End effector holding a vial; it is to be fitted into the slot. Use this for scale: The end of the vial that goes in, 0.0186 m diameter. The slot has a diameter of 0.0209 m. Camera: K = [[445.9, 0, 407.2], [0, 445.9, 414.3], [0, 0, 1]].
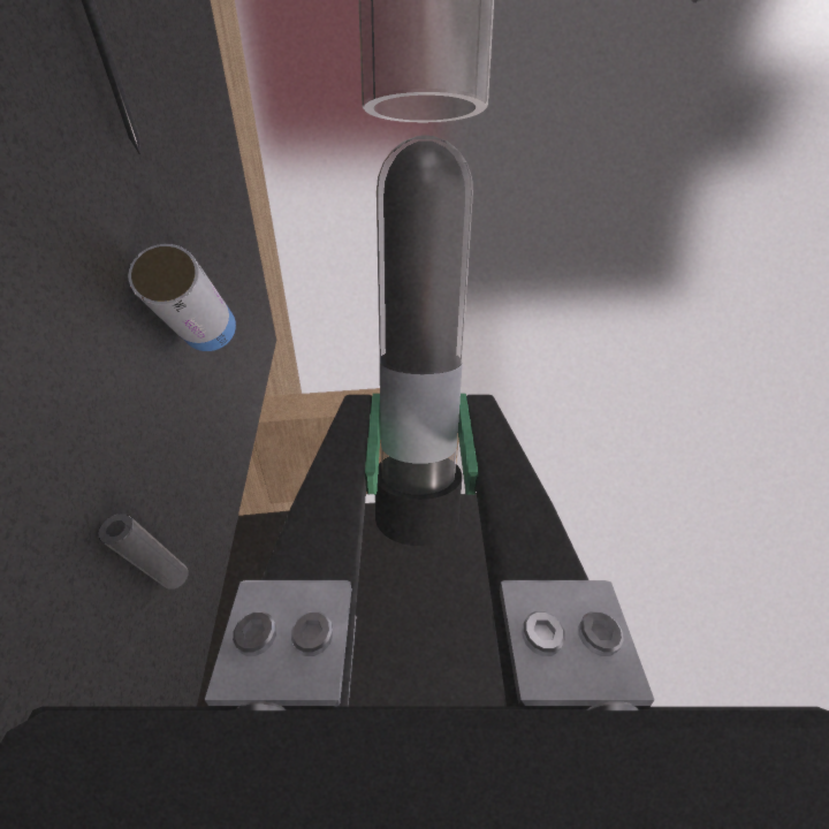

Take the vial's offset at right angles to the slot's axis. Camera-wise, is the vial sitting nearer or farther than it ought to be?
nearer

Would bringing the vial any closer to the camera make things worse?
Yes

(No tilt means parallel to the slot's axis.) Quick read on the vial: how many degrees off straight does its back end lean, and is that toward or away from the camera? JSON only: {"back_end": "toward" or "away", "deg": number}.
{"back_end": "away", "deg": 3}

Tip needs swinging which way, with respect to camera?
Away from the camera.

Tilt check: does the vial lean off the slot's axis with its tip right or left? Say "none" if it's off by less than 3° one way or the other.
none
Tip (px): (425, 136)
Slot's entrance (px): (424, 109)
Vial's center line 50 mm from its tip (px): (420, 389)
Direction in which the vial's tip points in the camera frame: [0.01, -0.90, -0.43]
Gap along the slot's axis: 0.7 cm
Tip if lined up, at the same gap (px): (424, 148)
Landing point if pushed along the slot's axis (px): (426, 90)
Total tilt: 3°
